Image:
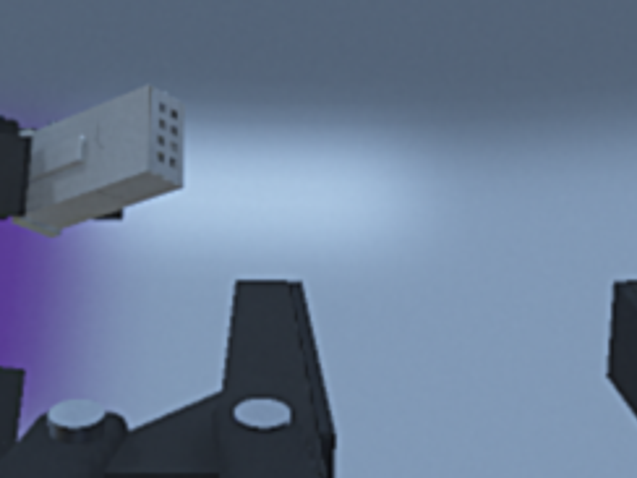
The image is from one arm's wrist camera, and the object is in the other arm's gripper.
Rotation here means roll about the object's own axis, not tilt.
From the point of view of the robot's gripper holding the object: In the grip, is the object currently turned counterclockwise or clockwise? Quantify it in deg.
13.9° counterclockwise

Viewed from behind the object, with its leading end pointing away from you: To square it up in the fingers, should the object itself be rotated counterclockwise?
no
